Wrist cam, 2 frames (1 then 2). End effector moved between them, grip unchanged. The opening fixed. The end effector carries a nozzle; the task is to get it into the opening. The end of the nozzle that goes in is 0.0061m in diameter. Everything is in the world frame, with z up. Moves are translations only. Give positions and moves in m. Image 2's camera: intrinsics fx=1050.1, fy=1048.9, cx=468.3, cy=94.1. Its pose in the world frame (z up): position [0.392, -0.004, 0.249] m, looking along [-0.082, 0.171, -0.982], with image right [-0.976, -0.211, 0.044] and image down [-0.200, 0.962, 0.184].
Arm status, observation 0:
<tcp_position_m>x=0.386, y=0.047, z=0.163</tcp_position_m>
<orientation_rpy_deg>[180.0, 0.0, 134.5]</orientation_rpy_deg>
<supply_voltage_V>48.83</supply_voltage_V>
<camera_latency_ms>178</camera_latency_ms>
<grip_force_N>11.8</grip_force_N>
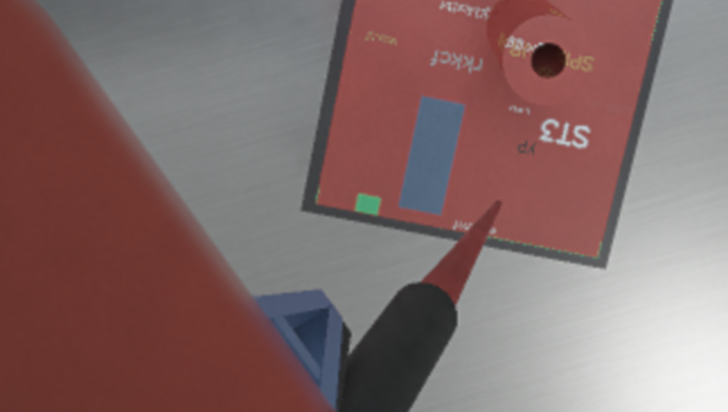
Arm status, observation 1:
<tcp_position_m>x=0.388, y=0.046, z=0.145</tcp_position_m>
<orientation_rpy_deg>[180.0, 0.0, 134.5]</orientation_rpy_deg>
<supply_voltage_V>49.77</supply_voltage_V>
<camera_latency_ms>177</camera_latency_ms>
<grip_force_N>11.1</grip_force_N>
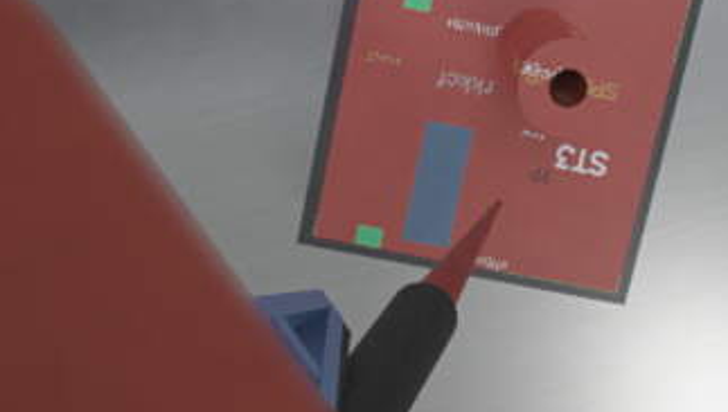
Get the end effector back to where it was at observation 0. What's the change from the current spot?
x=-0.002, y=0.001, z=0.018
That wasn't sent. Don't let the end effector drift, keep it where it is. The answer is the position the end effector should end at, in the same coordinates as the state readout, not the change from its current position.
x=0.388, y=0.046, z=0.145
